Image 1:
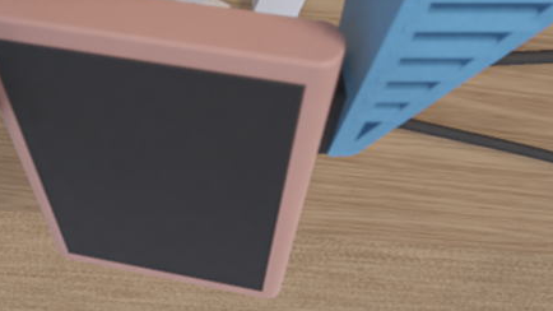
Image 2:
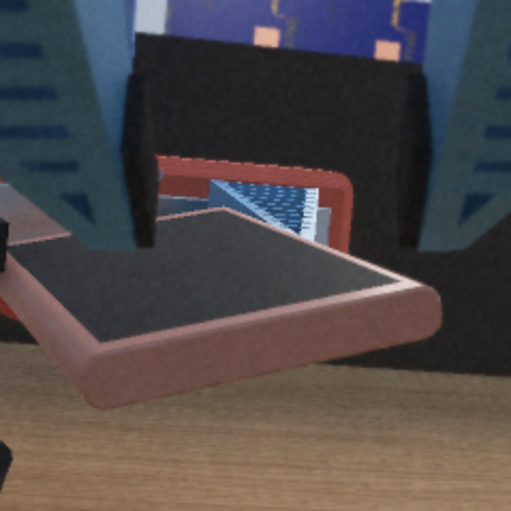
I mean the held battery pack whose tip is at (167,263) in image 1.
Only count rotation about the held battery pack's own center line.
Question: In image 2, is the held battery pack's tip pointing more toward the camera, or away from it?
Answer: Toward

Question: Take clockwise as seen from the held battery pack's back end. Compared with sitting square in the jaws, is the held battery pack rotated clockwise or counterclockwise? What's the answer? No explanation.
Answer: Clockwise
